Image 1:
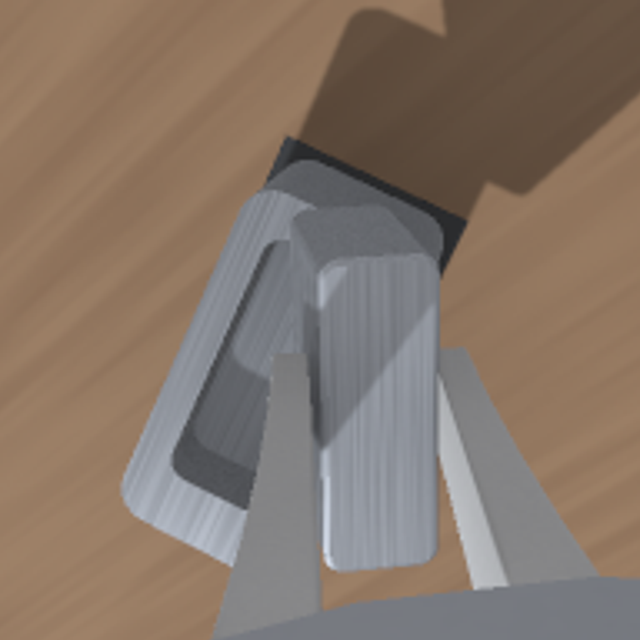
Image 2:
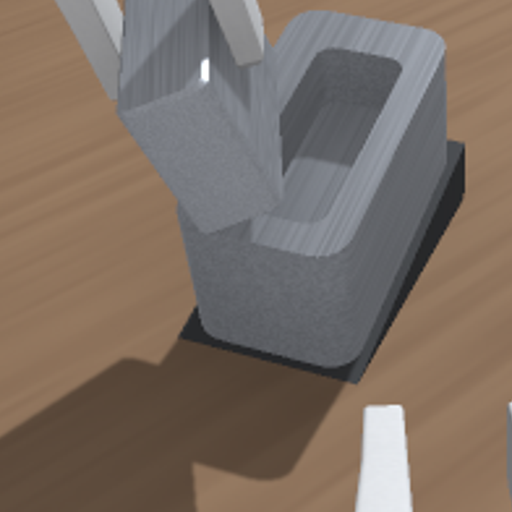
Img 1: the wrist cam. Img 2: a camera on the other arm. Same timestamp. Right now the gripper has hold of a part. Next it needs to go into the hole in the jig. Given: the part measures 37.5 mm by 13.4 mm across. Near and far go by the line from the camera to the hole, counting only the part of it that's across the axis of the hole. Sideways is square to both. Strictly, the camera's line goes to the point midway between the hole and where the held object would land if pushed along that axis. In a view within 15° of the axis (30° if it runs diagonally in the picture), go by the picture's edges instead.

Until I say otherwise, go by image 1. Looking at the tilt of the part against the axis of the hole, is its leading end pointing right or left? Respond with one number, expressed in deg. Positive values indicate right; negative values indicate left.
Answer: -17.4
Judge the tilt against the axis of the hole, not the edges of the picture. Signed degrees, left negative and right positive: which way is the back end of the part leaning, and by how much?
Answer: +17.4°
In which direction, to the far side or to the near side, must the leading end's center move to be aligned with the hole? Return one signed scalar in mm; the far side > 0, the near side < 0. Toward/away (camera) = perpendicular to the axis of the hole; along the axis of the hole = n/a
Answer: 12.6
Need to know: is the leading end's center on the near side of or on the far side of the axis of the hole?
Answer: Near side
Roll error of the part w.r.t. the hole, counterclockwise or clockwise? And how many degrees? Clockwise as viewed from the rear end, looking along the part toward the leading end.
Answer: Counterclockwise, 25.2 degrees
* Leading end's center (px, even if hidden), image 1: (343, 345)
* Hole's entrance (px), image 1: (265, 378)
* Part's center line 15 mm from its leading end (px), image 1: (365, 388)
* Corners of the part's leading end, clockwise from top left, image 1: (293, 213), (387, 208), (389, 468), (300, 476)
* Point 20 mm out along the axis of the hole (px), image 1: (230, 432)
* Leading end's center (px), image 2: (240, 138)
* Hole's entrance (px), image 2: (321, 130)
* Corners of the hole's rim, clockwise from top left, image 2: (321, 44), (407, 61), (321, 227), (226, 205)
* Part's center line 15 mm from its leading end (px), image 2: (194, 65)
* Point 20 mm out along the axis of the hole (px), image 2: (311, 29)
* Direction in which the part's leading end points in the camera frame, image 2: [0.38, 0.64, 0.67]
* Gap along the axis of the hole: 6.9 mm
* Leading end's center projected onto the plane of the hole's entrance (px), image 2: (245, 171)
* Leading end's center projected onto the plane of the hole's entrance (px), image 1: (351, 329)
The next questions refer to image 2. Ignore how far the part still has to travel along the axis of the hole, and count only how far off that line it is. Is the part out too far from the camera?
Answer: No
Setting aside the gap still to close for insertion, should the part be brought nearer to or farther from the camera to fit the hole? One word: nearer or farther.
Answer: farther
